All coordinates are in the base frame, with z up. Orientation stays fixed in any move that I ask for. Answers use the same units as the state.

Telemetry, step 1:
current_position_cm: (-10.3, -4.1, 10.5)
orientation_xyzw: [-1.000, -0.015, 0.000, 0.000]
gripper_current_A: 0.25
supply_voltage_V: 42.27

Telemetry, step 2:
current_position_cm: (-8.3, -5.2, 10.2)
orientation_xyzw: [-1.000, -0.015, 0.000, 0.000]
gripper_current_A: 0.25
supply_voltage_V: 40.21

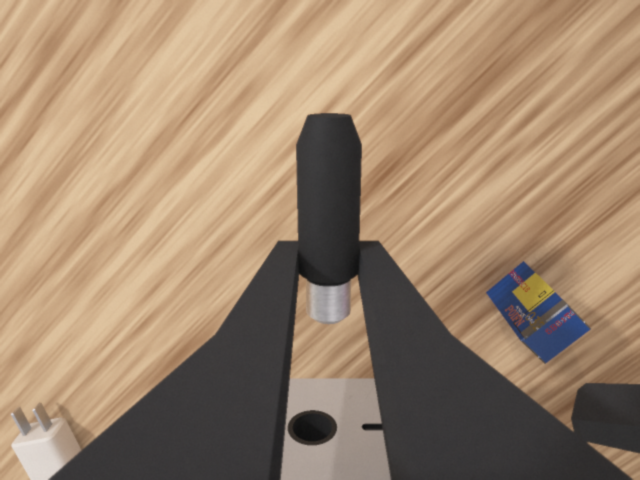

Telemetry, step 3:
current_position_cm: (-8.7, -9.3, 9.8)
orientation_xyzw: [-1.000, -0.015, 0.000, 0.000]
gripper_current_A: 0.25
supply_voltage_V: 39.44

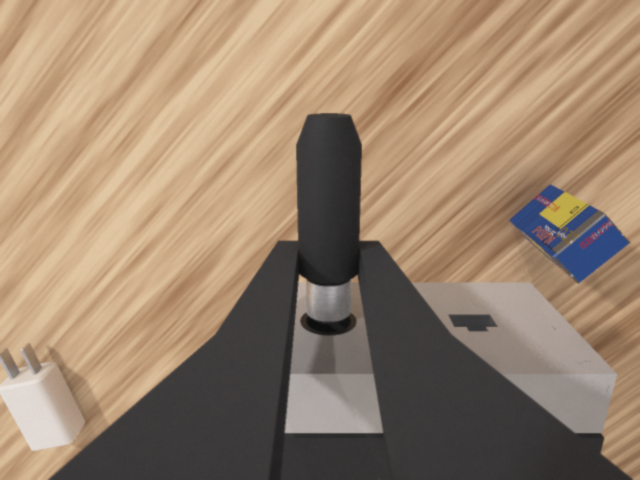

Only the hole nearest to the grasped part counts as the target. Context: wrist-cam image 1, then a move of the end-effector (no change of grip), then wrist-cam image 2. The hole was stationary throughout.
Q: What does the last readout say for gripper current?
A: 0.25 A
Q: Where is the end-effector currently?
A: (-8.7, -9.3, 9.8)
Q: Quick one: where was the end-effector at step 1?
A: (-10.3, -4.1, 10.5)
